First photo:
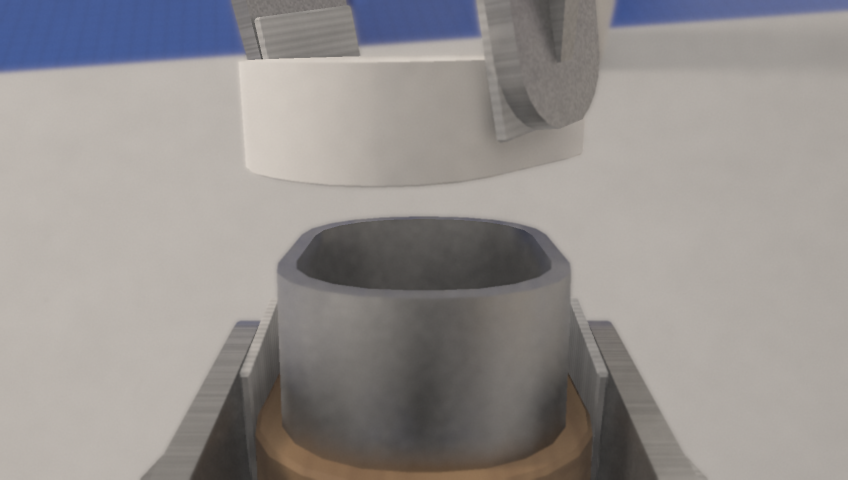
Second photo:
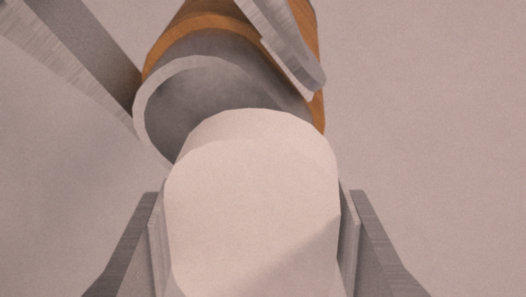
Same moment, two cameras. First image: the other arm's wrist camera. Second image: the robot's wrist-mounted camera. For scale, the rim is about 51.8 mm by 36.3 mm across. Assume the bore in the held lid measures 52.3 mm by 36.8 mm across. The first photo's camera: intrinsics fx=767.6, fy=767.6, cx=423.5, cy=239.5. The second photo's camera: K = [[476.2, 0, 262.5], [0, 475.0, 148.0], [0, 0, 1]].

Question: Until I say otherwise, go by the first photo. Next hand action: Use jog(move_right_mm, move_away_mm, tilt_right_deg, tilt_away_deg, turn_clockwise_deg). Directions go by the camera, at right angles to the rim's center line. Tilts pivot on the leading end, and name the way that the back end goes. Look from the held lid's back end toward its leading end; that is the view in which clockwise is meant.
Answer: jog(0.0, -14.1, 1, 3, -40)
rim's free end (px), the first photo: (424, 247)
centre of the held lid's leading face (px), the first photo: (424, 156)
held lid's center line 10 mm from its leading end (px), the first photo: (423, 89)
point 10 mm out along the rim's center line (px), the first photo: (424, 173)
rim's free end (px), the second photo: (225, 144)
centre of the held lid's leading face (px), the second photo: (257, 204)
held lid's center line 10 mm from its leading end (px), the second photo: (253, 230)
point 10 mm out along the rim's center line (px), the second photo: (220, 166)
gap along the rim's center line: 11.1 mm
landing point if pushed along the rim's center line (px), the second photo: (260, 178)
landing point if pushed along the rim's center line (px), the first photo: (424, 228)
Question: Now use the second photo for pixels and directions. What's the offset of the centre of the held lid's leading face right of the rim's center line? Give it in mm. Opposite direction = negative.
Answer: 10.8
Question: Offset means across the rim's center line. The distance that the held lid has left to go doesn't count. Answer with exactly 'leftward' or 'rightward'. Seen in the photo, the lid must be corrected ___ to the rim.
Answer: leftward
